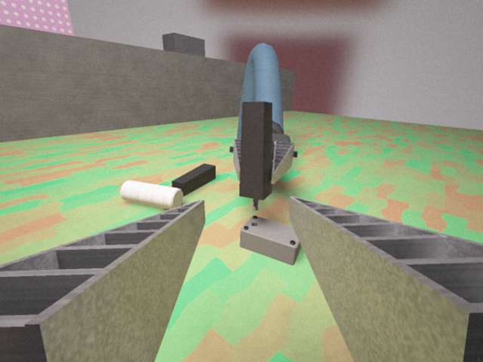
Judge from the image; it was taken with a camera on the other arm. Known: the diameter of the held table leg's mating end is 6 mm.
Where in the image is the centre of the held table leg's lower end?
[255, 209]
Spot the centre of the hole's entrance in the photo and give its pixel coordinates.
[254, 224]
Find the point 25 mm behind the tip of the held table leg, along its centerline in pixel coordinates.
[255, 188]
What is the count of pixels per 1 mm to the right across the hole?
0.9
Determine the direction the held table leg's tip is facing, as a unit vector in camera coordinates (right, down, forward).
[0.00, 0.96, 0.27]
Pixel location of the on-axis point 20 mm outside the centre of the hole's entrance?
[255, 209]
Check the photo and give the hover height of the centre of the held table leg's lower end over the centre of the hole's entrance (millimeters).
20.2
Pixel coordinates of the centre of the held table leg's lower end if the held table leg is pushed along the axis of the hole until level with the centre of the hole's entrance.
[254, 225]
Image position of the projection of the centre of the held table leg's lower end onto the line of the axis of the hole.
[255, 209]
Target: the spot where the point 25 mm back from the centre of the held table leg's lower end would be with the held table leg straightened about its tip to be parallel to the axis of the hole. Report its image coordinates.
[256, 189]
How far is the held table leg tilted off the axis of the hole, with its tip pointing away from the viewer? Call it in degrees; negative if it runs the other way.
-7
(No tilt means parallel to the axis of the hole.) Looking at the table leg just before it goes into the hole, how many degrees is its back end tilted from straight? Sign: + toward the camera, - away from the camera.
-7°
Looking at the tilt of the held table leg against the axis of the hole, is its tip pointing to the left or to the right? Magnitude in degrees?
3° right
